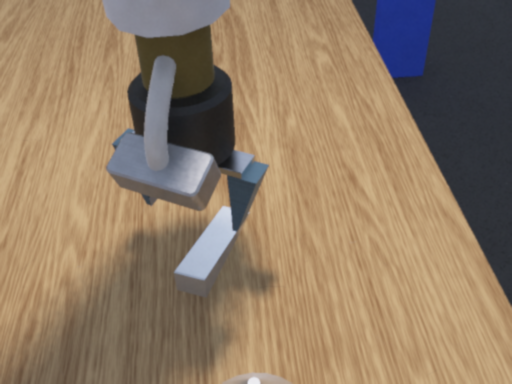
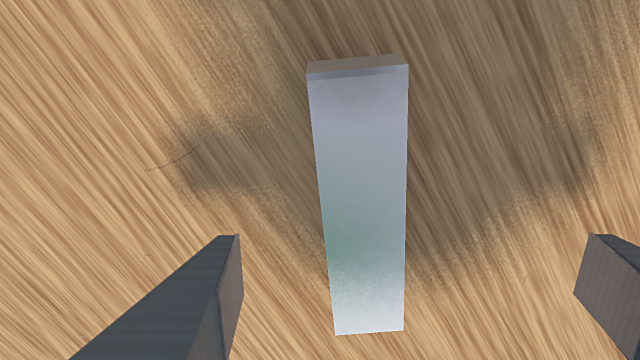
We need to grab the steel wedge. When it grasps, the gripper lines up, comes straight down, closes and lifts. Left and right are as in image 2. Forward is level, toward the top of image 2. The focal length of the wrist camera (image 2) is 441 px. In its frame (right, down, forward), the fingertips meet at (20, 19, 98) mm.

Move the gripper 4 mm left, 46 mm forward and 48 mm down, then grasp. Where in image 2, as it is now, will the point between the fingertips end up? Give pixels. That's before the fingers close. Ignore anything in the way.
(376, 30)

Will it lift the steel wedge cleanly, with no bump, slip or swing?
No.
